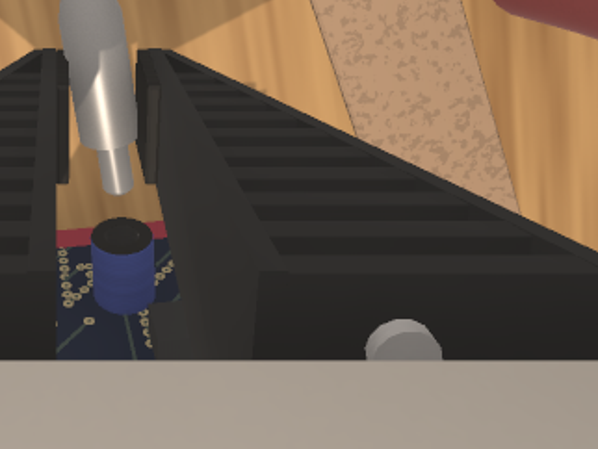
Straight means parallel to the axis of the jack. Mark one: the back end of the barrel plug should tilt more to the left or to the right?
right
